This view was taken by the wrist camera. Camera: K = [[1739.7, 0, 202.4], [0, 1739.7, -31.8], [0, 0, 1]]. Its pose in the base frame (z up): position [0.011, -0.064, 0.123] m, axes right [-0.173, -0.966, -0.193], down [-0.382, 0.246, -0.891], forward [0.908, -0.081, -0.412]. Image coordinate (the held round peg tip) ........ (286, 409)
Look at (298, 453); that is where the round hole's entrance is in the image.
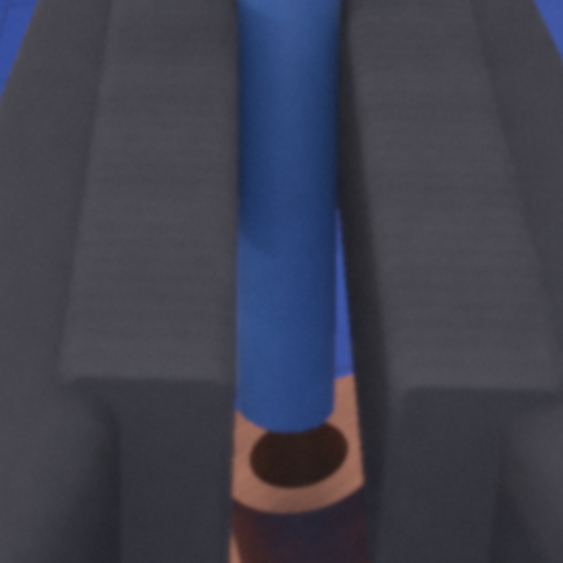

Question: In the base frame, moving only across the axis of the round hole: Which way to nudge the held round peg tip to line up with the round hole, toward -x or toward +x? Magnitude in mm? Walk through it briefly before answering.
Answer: Move to the right ≈ 0.2 mm, along [-0.08, -1.00, 0.00]
Move further from the camera ≈ 1.6 mm, along [1.00, -0.08, 0.00]
x: 0.2 × -0.08 + 1.6 × 1.0 = 1.6 mm
Answer: 1.6 mm +x
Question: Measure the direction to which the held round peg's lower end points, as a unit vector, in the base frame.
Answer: [-0.12, 0.20, -0.97]
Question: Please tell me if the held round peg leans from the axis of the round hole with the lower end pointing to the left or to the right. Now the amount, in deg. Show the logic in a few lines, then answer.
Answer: Lower end at (286, 409)
20 mm back along its center line: (287, 109)
If it were straight, that would be at (226, 137)
The difference has a component of 66.4 px to the right
At about 17.06 px/mm, that's 66.4 / 17.06 = 3.9 mm
Its back end leans asin(3.9 / 20) = 11° that way, so its lower end points to the left
Answer: 11° left
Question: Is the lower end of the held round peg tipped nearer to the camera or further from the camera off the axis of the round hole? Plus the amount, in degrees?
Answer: 8° nearer
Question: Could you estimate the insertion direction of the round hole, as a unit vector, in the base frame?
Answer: [0.00, 0.00, -1.00]
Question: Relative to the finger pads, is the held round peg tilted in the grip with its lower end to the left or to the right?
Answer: right
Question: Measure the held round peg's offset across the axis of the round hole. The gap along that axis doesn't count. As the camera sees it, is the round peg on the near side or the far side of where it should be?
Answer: the near side
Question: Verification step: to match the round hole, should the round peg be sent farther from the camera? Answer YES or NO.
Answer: YES
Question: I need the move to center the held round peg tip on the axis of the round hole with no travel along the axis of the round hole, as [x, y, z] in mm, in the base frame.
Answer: [1.6, -0.3, 0.0]
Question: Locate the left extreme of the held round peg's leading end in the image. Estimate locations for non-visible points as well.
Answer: (237, 411)
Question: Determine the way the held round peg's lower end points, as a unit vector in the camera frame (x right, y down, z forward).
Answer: [0.01, 0.96, 0.28]
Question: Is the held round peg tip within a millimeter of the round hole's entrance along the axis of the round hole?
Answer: no
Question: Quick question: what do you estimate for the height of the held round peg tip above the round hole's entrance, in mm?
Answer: 5.0
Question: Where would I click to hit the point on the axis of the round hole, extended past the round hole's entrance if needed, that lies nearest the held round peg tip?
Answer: (285, 392)
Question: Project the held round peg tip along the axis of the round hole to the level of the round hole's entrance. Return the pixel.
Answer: (299, 470)
